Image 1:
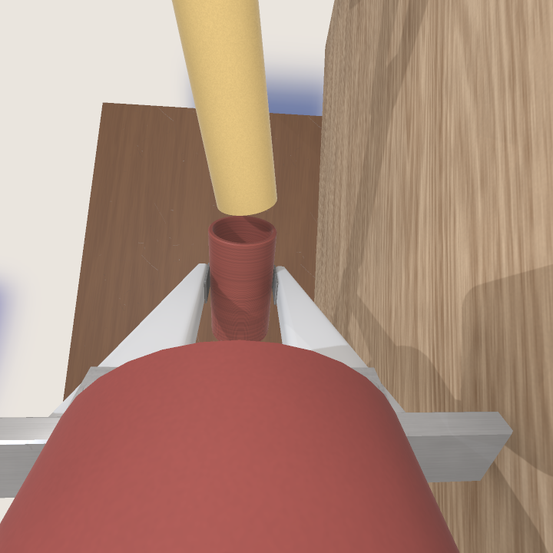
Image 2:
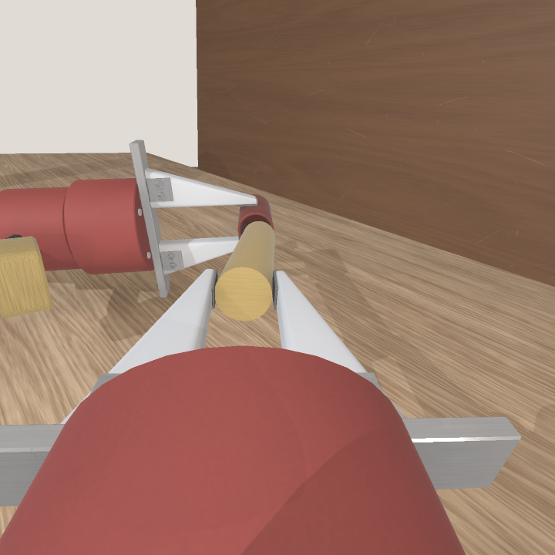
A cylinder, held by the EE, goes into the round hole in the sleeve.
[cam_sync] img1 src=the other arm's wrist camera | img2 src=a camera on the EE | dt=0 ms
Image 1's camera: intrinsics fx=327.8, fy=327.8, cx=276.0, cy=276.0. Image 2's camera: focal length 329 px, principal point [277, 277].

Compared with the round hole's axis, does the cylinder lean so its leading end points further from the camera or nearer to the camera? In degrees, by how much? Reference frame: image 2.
Further, 10 deg
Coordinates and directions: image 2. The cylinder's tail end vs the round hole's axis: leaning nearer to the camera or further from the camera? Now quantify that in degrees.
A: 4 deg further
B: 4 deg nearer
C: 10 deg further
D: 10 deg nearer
D
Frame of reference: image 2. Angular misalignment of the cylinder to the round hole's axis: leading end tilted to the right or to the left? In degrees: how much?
Right, 4 deg
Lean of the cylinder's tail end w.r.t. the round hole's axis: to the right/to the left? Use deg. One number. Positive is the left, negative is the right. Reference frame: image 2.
4
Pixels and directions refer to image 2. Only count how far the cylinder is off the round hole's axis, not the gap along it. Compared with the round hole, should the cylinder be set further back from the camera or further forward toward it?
Further forward
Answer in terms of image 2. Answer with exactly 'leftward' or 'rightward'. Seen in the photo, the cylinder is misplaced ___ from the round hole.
rightward
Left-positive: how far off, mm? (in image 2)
-2.1 mm
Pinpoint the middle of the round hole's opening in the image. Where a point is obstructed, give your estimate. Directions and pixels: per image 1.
[242, 228]
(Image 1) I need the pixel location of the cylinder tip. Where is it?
[247, 201]
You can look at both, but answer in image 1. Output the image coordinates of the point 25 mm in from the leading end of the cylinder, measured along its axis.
[236, 134]
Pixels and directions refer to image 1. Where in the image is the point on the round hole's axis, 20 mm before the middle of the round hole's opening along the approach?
[244, 179]
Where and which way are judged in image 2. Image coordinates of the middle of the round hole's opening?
[255, 230]
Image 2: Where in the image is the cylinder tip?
[258, 237]
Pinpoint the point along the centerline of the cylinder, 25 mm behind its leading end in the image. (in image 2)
[256, 244]
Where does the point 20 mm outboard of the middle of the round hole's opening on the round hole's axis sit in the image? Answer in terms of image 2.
[256, 240]
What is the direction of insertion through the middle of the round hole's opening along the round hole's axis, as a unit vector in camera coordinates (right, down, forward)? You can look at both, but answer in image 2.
[-0.07, -0.48, 0.87]
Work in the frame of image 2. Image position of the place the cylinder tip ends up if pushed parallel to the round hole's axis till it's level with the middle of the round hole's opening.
[258, 231]
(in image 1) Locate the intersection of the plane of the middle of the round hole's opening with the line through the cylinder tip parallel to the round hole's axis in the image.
[246, 226]
